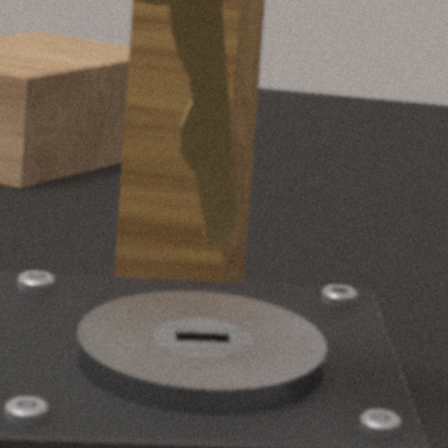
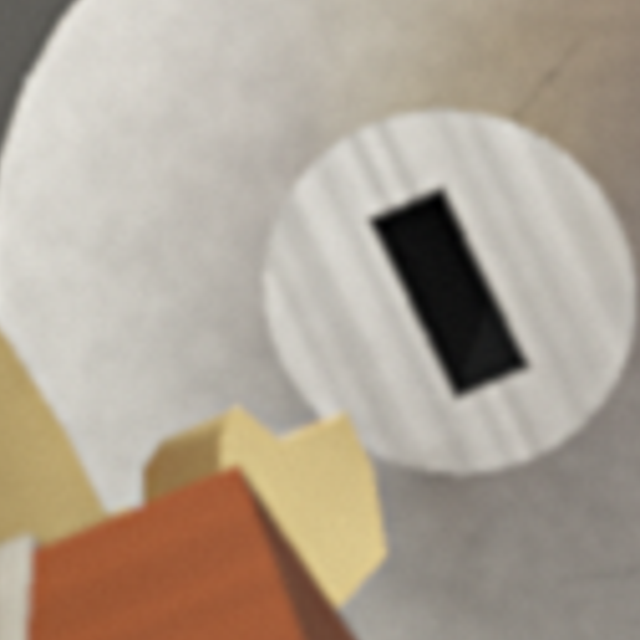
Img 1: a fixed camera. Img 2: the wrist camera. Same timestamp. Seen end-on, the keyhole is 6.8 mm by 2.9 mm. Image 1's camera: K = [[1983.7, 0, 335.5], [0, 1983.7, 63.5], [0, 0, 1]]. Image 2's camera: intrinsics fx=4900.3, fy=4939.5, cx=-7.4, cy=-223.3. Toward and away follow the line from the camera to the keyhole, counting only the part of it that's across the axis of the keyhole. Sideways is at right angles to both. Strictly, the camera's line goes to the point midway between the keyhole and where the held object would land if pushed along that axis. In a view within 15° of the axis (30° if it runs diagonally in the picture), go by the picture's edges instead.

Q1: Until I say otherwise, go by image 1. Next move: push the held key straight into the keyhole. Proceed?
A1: Not yet. Tilt the held key's tail end 9° to the right, pivoting on its tip. Move the held key 2.6 mm further from the camera. Then guide it straight in.
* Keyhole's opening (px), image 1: (202, 337)
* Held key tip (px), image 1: (213, 241)
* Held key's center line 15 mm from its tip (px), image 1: (204, 125)
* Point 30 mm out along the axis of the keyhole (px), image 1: (221, 111)
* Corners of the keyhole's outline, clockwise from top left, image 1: (175, 331), (228, 334), (230, 342), (176, 340)
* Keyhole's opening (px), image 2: (449, 292)
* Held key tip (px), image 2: (322, 454)
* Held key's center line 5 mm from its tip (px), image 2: (292, 482)
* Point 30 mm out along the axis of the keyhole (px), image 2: (326, 599)
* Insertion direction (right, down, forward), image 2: [0.20, -0.18, 0.96]
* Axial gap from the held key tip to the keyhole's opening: 13.9 mm
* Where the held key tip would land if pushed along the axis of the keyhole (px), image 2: (379, 325)
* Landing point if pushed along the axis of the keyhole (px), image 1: (204, 345)
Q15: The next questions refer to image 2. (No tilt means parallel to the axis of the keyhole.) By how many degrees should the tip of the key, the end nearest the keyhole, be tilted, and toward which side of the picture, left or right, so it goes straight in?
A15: 6° to the left
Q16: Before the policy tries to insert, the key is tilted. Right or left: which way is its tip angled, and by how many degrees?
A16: Right, 6 degrees
